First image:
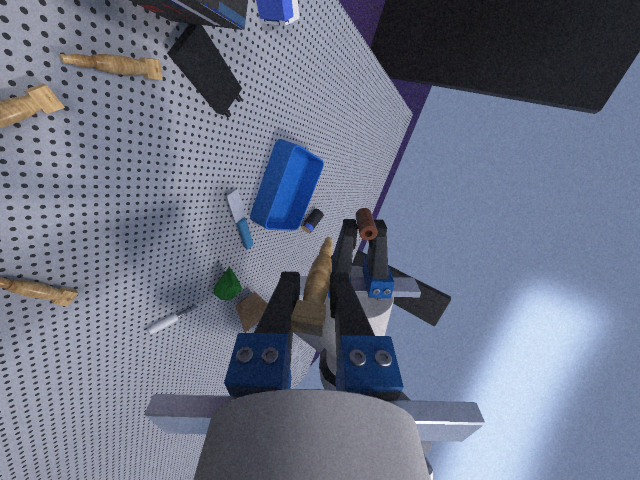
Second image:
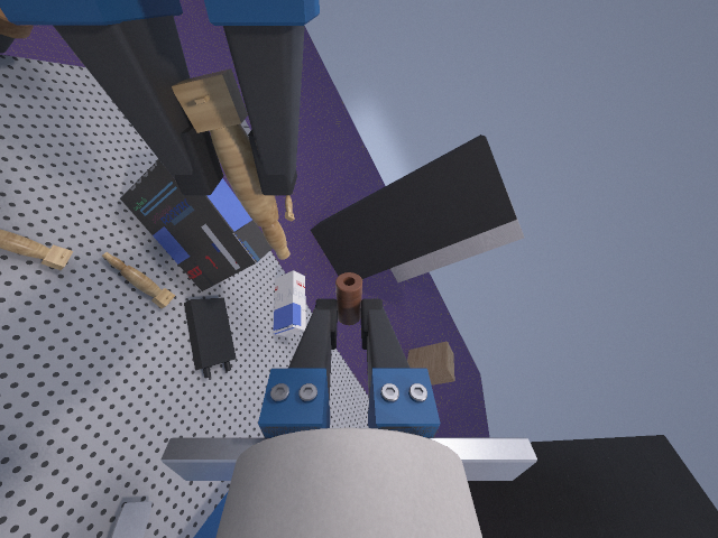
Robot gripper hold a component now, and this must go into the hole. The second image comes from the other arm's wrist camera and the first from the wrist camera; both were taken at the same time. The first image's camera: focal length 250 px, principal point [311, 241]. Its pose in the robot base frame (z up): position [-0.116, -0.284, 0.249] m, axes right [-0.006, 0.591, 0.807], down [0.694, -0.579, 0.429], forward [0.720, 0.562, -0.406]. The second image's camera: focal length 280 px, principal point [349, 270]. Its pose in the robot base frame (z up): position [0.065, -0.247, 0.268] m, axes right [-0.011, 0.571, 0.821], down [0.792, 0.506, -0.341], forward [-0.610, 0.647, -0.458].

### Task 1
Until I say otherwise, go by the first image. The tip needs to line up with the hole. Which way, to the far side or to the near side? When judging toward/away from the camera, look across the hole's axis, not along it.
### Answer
Far side

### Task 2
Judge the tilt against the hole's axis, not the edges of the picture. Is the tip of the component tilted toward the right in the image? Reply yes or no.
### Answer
yes

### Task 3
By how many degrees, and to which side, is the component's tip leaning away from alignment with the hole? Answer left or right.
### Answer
10 degrees, right

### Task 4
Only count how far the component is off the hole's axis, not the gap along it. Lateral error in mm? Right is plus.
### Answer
-24.9 mm
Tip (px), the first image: [328, 240]
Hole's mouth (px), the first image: [368, 233]
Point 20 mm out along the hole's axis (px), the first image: [373, 253]
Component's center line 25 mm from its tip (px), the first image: [321, 268]
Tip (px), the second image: [284, 255]
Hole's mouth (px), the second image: [349, 281]
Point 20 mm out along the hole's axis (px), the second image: [349, 244]
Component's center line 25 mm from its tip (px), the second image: [259, 201]
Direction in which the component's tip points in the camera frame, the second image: [0.18, 0.70, 0.69]
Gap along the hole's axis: 11.6 mm
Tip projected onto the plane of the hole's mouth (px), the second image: [288, 276]
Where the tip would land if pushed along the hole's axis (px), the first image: [328, 229]

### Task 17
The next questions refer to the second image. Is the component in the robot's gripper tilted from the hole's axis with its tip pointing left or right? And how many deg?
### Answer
10 deg right
